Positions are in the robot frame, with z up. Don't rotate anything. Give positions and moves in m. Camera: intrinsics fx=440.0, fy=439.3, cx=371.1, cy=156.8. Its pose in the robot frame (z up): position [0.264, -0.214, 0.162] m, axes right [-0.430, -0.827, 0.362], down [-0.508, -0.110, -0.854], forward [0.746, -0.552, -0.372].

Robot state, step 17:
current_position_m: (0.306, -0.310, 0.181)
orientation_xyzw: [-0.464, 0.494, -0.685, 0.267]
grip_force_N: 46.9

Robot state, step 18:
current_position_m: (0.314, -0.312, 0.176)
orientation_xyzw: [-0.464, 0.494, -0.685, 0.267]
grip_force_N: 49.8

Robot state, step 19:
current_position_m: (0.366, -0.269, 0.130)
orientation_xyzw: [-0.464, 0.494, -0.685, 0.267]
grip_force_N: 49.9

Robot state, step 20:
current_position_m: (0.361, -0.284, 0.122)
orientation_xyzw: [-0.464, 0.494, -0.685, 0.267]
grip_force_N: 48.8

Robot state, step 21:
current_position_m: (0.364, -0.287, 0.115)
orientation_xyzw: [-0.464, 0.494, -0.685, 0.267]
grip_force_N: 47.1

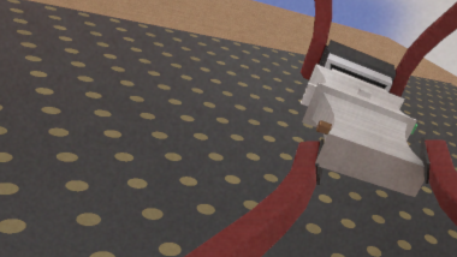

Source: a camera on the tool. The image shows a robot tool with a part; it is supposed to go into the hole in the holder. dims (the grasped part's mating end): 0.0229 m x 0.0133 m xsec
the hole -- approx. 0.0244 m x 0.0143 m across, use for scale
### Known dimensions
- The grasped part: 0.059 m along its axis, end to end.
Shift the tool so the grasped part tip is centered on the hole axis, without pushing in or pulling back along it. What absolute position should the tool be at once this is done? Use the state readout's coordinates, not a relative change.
(0.364, -0.287, 0.115)
